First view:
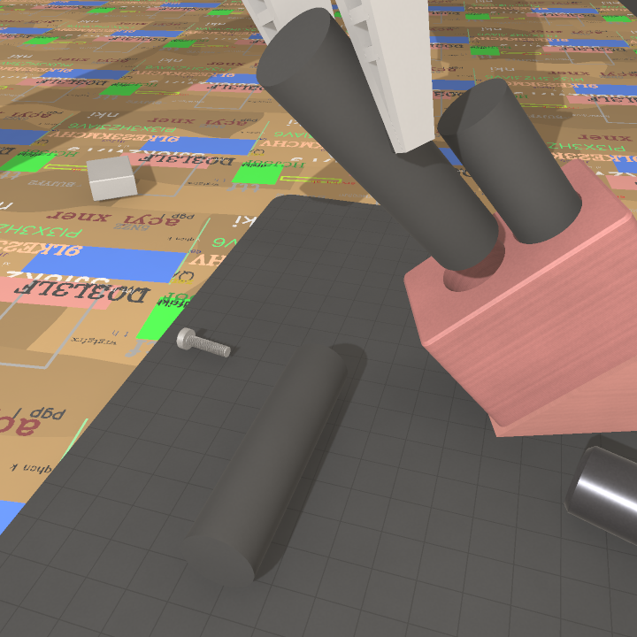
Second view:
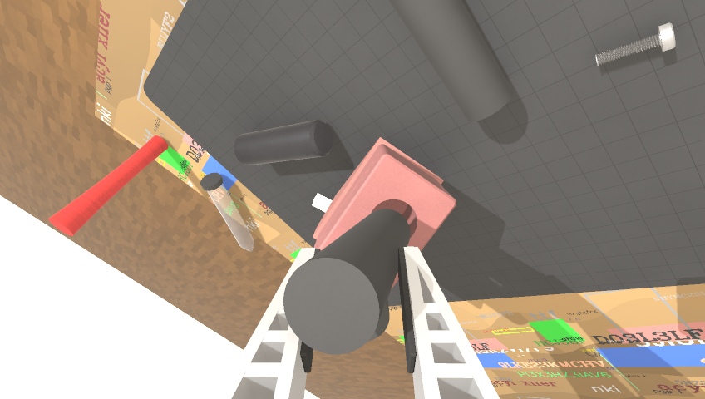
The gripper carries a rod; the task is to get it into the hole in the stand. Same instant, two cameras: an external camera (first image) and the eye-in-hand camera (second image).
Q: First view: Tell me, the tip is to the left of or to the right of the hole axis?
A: Right

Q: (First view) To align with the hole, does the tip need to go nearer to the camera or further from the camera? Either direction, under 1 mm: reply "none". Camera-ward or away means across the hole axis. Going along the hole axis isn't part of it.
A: Further

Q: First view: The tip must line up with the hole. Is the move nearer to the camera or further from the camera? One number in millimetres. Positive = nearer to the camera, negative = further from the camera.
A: -3.3

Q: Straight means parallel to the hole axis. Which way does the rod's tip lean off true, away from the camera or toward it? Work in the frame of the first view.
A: Away

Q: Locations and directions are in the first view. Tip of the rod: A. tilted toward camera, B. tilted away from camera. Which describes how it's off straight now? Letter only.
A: B
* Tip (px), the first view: (465, 240)
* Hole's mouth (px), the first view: (473, 264)
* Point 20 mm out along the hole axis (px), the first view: (442, 226)
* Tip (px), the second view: (385, 232)
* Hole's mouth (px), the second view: (393, 222)
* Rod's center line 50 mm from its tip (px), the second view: (365, 259)
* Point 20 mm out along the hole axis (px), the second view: (396, 235)
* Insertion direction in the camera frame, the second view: [0.04, -0.25, 0.97]
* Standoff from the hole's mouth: 12.1 mm
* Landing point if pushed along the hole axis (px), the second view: (384, 225)
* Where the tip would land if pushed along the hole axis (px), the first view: (483, 262)
